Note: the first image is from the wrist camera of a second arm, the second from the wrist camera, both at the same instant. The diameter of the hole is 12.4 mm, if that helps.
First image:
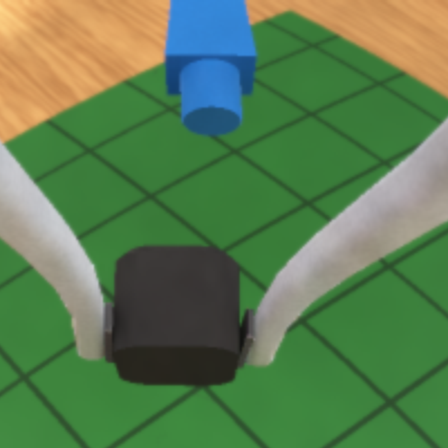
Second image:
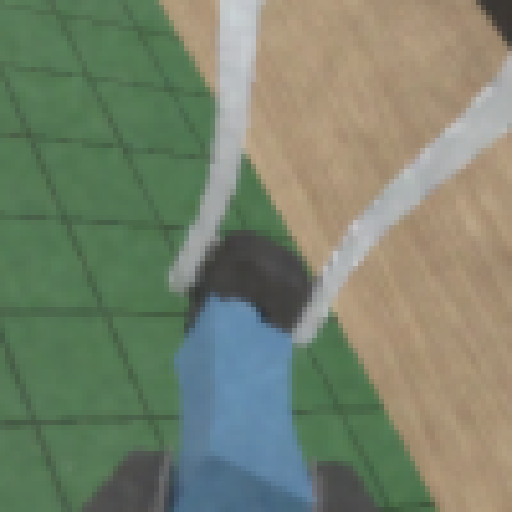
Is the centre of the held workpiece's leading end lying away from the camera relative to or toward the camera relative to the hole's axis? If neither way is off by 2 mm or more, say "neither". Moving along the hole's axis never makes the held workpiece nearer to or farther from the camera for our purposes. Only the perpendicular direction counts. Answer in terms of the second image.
toward

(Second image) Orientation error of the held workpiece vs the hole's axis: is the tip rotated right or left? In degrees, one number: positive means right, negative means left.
-1
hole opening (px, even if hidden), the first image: (177, 275)
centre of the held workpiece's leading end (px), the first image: (211, 121)
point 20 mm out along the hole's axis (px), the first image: (178, 182)
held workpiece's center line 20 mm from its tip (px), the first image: (208, 41)
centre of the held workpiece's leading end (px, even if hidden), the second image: (233, 327)
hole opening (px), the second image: (241, 327)
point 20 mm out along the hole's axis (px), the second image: (241, 361)
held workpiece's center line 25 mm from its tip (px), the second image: (234, 378)
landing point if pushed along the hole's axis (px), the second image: (234, 280)
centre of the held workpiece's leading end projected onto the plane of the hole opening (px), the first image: (212, 258)

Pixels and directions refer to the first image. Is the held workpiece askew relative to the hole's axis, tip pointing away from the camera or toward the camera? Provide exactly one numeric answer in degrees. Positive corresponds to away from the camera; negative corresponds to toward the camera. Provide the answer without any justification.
1

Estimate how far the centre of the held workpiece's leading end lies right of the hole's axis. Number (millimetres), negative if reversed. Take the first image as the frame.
6.2

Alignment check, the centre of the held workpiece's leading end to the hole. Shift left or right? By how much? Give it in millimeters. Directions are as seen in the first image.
6.2 mm left
